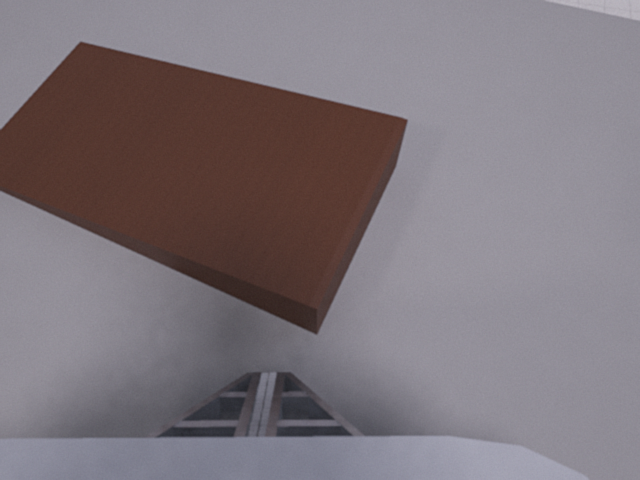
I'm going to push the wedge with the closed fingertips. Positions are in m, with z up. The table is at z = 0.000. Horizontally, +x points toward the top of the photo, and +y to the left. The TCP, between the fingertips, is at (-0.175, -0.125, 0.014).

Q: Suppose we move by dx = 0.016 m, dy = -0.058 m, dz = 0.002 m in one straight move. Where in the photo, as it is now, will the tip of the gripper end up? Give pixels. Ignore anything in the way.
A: (532, 329)

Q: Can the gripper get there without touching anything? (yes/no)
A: yes

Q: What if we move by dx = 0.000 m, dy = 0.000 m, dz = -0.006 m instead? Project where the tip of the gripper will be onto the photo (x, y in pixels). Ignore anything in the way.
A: (272, 406)

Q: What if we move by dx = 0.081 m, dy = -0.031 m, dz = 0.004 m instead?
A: (394, 94)

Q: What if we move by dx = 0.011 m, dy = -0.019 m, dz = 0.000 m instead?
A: (358, 352)

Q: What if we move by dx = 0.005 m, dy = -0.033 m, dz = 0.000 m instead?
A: (422, 378)

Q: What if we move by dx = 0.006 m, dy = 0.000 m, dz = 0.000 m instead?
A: (271, 372)
